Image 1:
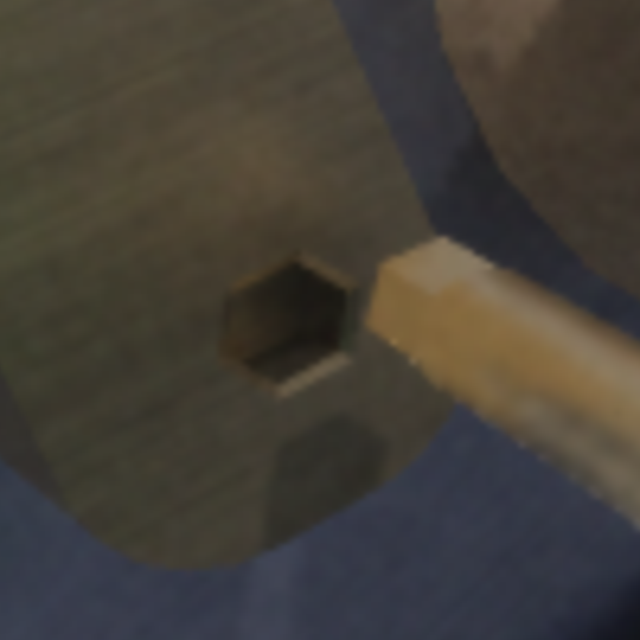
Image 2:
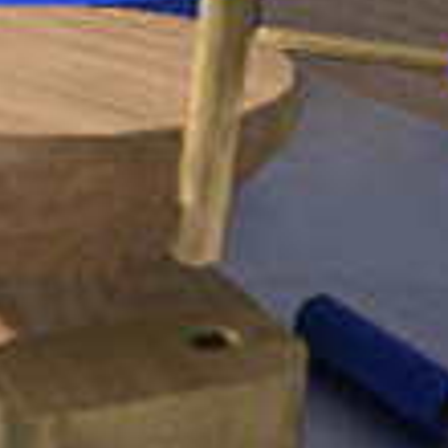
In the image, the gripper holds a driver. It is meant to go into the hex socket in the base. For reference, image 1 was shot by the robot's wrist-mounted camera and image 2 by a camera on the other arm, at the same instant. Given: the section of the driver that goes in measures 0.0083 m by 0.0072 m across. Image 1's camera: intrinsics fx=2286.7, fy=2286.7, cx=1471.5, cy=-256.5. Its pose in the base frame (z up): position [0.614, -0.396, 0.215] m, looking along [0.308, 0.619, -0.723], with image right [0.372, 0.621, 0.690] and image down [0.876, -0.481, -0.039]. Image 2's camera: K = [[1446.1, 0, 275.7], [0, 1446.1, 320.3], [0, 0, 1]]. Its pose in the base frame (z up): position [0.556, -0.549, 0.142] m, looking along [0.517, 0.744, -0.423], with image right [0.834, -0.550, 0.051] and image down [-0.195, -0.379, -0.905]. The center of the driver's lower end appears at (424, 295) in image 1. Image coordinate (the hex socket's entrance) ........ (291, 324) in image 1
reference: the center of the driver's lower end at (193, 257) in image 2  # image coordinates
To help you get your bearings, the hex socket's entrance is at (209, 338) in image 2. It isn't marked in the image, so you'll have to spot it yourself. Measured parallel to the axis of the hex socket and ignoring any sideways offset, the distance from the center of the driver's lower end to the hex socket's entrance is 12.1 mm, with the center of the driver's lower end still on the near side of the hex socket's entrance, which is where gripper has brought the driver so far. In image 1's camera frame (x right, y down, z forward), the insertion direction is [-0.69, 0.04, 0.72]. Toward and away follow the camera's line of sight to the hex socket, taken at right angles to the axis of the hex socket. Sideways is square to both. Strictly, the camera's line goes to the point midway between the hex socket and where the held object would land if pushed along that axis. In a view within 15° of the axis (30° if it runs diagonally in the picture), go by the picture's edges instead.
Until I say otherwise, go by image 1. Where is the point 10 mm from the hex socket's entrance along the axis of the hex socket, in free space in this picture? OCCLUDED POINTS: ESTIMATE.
(338, 345)
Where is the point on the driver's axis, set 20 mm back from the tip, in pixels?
(545, 371)
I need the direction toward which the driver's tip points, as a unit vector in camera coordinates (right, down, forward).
[-0.70, -0.06, 0.71]
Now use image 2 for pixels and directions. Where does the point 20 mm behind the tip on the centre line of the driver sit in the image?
(209, 140)
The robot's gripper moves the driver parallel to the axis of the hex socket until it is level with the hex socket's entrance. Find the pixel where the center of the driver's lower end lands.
(191, 324)
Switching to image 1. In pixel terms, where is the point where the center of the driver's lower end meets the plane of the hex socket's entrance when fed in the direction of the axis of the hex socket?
(364, 272)
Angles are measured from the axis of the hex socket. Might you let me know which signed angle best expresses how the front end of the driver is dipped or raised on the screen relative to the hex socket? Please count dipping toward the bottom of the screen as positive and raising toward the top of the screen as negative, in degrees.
-4°
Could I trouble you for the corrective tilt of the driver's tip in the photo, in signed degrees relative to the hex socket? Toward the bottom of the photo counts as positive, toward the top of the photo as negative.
+4°
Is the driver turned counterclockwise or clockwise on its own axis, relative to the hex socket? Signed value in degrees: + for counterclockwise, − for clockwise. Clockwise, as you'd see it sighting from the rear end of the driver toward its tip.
-4
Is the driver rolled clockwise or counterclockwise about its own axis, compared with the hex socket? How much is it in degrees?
4 degrees clockwise
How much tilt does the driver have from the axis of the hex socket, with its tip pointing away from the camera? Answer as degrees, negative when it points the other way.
-4
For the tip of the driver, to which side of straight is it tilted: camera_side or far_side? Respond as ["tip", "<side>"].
["tip", "camera_side"]
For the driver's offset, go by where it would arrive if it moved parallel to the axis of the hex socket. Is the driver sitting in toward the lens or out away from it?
out
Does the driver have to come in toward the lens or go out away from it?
in
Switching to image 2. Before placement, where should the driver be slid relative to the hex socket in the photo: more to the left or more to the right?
It should be slid more to the right.
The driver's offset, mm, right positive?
-3.0 mm
